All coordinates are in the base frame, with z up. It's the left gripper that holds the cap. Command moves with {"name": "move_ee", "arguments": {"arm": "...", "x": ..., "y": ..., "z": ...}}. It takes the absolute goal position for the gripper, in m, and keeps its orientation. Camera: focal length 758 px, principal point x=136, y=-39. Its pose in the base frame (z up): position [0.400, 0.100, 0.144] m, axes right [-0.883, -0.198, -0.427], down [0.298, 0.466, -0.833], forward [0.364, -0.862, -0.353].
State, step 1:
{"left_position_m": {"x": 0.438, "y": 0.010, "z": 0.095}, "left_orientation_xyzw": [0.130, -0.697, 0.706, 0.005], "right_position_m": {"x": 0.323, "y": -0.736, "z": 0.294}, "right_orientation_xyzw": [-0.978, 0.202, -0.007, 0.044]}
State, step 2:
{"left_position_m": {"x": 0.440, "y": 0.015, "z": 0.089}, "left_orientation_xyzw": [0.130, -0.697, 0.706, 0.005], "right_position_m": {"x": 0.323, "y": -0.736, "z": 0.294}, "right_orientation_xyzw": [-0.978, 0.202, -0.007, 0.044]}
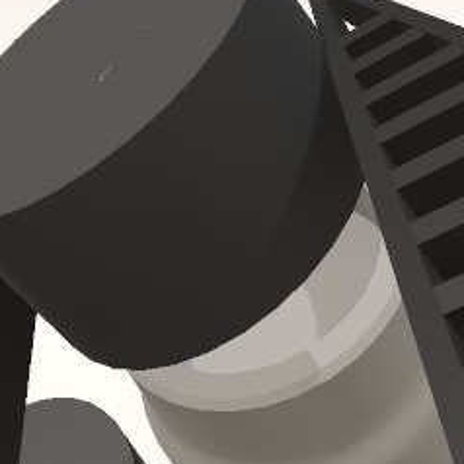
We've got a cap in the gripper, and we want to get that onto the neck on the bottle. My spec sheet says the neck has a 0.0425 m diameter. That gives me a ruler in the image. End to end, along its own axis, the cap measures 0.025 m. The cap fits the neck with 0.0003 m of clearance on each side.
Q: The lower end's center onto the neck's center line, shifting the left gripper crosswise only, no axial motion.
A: {"name": "move_ee", "arguments": {"arm": "left", "x": 0.438, "y": 0.015, "z": 0.089}}

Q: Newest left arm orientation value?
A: [0.130, -0.697, 0.706, 0.005]

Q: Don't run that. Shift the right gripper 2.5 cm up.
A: {"name": "move_ee", "arguments": {"arm": "right", "x": 0.323, "y": -0.736, "z": 0.319}}

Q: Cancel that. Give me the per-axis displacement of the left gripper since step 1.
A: {"x": 0.002, "y": 0.005, "z": -0.006}
